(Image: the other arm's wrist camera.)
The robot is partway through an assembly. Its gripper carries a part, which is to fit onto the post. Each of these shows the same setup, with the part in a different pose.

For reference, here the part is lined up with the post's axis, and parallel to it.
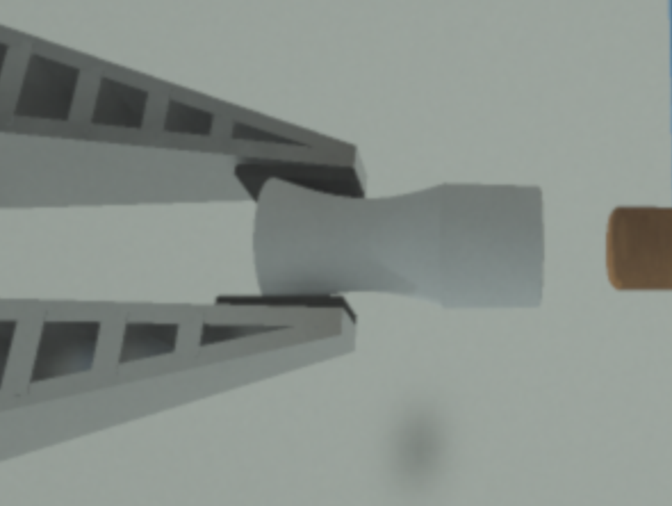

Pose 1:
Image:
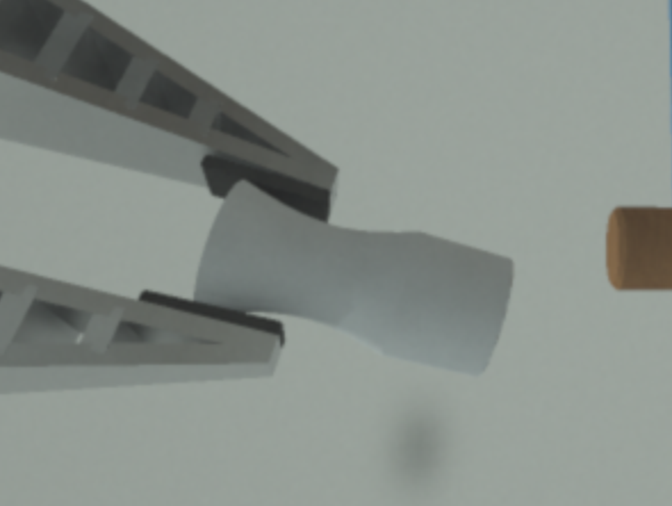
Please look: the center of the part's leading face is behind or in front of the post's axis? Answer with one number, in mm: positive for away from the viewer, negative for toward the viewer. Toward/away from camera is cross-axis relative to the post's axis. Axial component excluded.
+1

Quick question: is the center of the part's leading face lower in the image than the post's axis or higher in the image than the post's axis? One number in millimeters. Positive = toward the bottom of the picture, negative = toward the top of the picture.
+12

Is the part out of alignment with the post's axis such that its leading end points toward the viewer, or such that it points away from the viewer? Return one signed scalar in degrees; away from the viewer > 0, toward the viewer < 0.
+9

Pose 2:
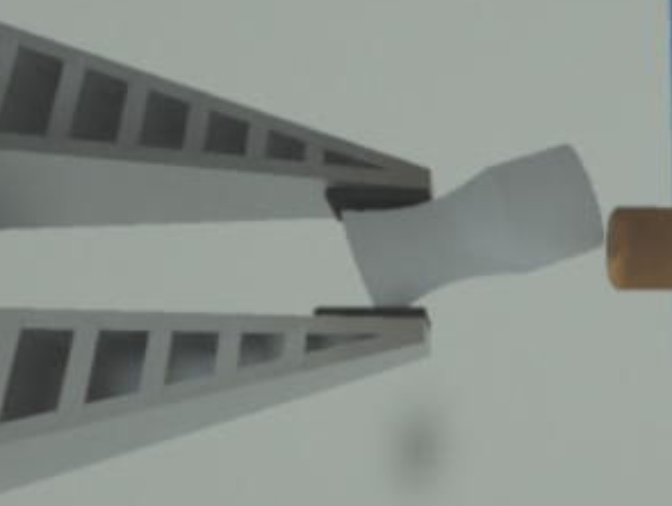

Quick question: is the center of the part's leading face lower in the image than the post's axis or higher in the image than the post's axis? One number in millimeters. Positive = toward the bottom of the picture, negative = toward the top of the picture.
-10

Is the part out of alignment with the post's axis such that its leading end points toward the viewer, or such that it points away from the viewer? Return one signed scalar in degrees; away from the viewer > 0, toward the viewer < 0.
+4

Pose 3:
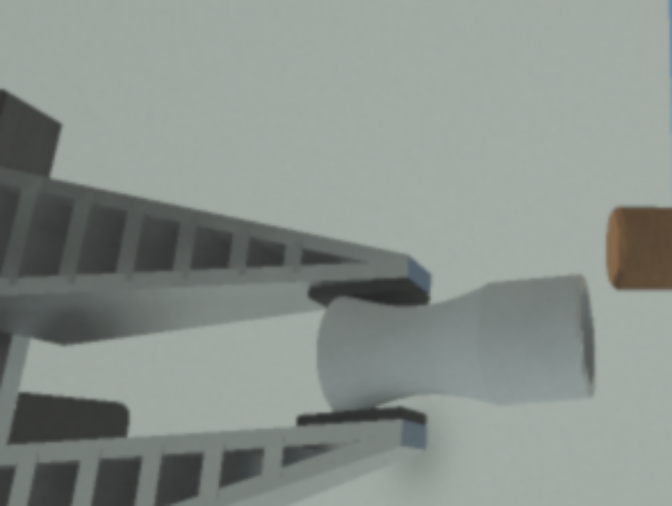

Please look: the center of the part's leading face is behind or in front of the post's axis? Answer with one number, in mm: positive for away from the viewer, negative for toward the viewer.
-4

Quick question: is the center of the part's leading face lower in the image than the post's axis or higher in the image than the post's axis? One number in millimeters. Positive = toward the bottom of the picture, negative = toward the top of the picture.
+16

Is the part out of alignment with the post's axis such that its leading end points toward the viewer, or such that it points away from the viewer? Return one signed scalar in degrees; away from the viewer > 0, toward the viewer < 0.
-15

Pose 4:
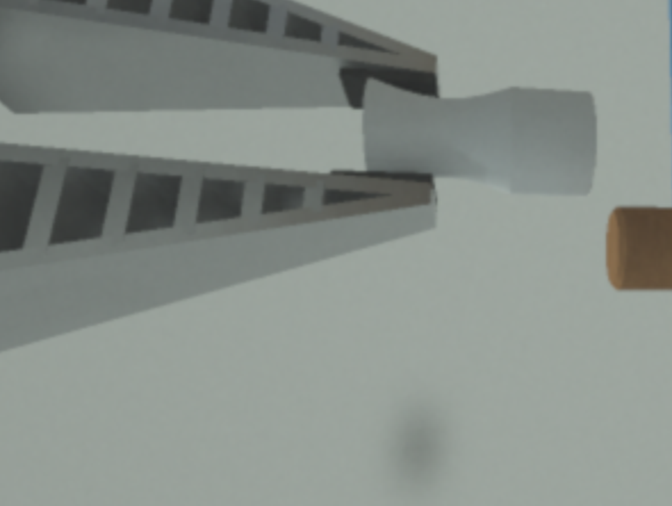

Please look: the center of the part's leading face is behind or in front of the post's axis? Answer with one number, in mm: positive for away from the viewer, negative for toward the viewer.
+22

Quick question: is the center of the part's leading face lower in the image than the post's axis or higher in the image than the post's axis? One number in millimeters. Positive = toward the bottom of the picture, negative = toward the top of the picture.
-20

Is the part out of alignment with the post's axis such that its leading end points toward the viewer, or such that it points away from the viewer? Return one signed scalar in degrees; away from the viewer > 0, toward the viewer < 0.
0

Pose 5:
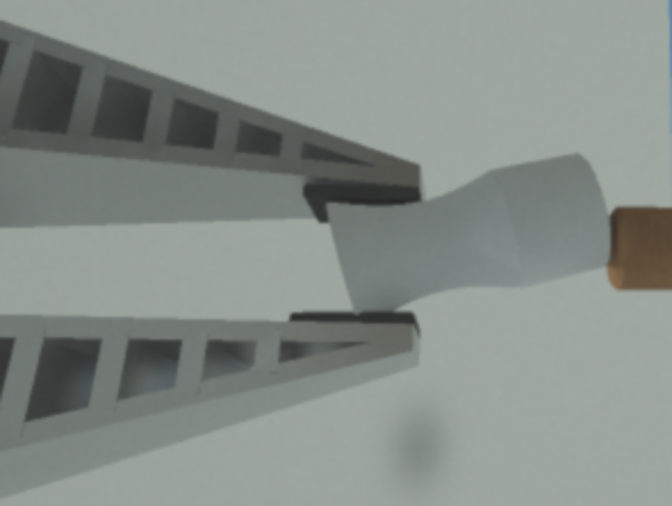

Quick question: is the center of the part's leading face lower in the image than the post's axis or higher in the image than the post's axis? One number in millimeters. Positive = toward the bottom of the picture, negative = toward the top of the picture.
-7

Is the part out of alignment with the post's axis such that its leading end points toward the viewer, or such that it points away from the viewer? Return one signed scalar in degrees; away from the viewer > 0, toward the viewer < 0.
+8

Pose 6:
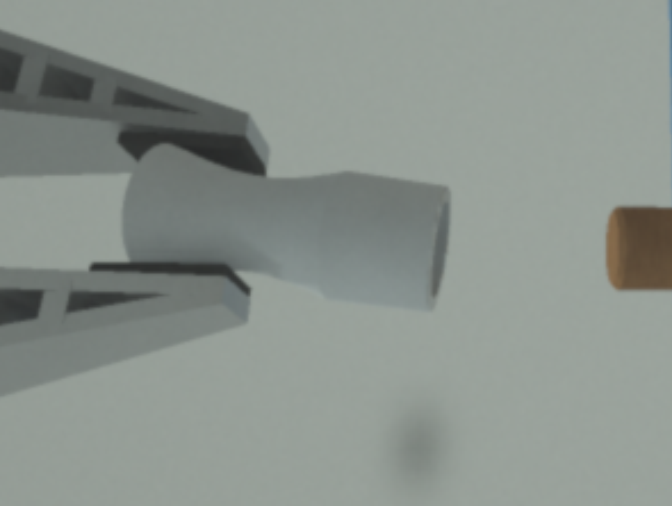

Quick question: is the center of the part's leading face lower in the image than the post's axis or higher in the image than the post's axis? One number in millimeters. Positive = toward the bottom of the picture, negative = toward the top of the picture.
+1

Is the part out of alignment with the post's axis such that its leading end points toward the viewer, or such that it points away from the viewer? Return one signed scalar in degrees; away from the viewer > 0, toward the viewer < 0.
-3

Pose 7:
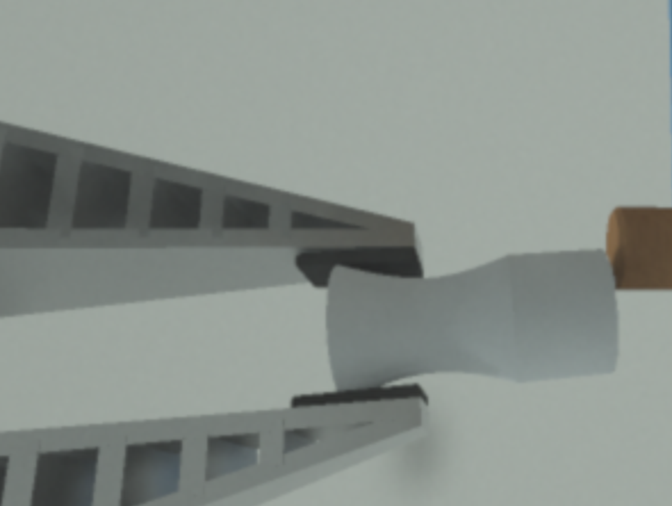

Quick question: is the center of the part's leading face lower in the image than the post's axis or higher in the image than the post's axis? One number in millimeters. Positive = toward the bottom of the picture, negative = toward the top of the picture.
+11

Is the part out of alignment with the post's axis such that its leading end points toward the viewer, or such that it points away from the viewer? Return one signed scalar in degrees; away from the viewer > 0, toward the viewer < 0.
0
